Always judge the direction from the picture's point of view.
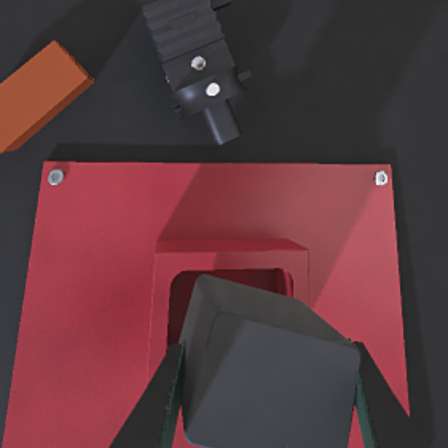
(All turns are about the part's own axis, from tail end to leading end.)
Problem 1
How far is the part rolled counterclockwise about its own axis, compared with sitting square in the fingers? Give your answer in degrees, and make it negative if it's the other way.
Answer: -15
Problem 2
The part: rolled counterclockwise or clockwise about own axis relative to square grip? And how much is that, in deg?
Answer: clockwise, 15°
